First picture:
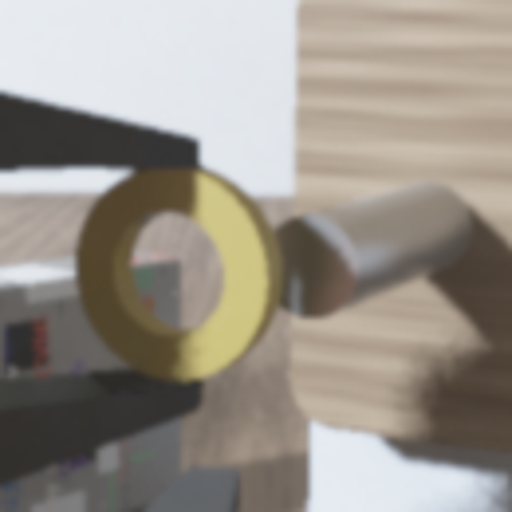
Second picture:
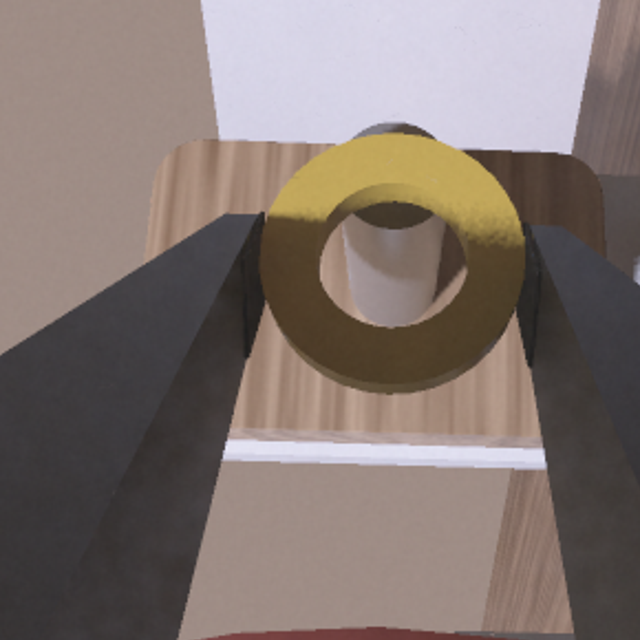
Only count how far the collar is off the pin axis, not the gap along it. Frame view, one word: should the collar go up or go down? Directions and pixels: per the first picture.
down
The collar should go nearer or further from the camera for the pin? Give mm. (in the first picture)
Nearer, 17.5 mm.
